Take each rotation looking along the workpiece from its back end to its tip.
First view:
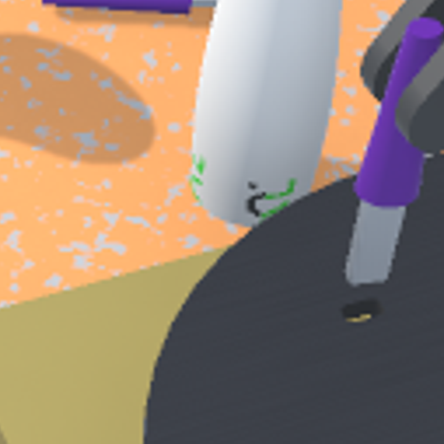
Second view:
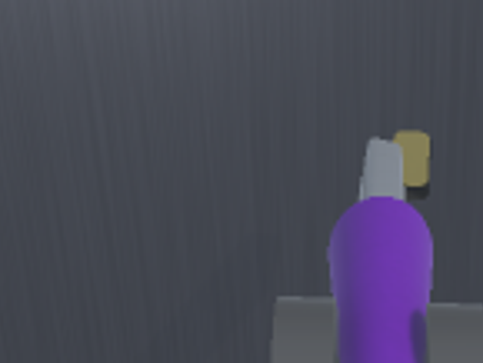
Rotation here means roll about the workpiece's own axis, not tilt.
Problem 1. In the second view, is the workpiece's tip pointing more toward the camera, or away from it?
Away

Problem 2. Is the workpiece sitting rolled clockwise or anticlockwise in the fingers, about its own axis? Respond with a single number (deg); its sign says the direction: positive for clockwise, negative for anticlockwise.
10

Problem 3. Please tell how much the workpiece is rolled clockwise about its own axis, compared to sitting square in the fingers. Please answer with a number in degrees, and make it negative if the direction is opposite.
10
